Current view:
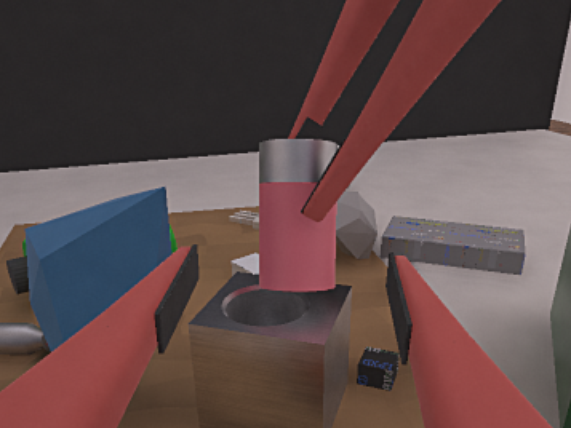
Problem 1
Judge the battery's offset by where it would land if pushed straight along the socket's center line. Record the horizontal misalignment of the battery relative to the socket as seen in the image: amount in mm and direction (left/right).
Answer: 13.6 mm right

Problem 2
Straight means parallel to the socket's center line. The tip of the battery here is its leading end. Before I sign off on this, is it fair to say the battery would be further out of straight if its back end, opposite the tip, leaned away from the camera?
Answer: Yes

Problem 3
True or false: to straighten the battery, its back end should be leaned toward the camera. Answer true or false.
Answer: true

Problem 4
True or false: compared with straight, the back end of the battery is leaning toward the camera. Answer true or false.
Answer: false

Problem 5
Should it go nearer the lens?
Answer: Yes

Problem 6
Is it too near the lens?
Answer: No

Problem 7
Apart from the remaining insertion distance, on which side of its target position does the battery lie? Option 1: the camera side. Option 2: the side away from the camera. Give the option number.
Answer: 2
